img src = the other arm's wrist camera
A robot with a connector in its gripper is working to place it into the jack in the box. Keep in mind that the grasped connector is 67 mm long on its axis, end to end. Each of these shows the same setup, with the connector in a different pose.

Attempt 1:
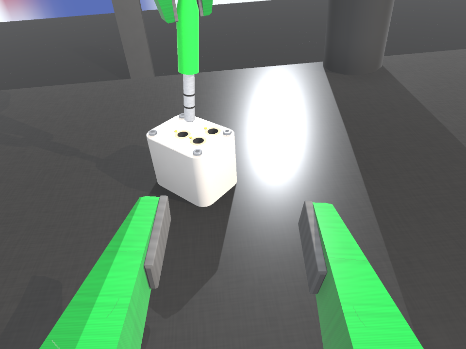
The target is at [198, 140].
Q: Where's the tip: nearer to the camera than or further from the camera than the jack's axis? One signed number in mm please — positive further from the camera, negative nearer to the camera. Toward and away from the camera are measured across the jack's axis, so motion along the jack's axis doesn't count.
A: 2.2

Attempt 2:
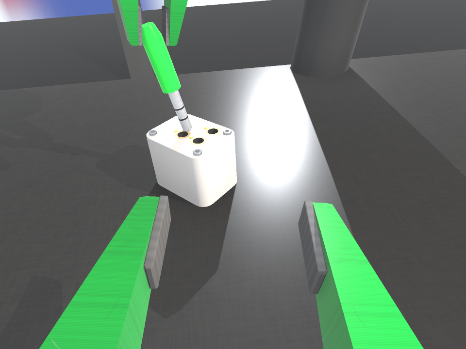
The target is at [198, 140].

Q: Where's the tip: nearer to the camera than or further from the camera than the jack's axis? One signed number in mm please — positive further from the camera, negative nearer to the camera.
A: 14.5

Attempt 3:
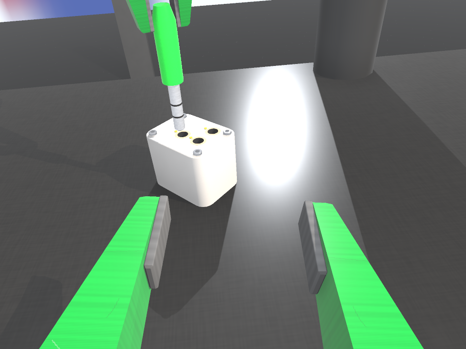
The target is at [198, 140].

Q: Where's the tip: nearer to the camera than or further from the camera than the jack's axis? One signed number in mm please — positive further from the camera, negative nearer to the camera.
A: -2.9

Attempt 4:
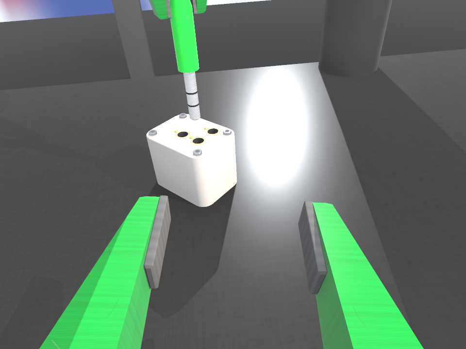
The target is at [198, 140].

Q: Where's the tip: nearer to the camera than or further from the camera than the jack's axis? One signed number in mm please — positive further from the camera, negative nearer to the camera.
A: 0.0

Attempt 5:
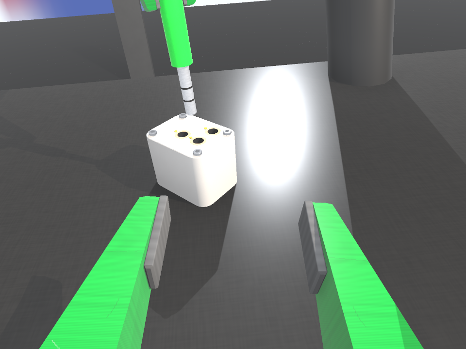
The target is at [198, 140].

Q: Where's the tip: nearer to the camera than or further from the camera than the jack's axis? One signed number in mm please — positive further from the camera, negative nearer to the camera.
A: -0.7

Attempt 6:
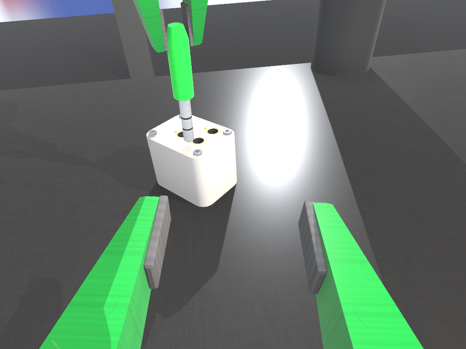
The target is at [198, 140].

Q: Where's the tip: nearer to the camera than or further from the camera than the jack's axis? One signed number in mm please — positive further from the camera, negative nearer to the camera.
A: -1.7

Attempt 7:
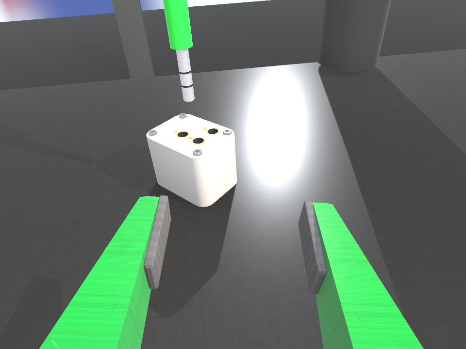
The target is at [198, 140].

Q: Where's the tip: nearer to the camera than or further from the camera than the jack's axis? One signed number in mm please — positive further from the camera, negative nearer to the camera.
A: -1.5

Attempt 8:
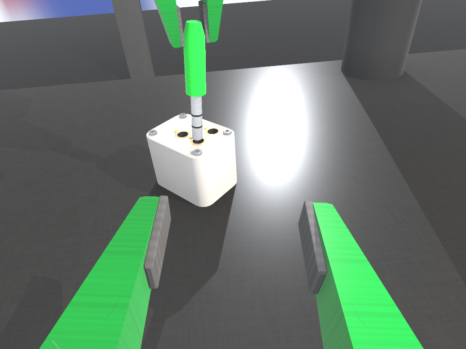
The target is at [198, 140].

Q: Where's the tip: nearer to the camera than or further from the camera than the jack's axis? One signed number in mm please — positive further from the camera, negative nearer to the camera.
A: -0.1
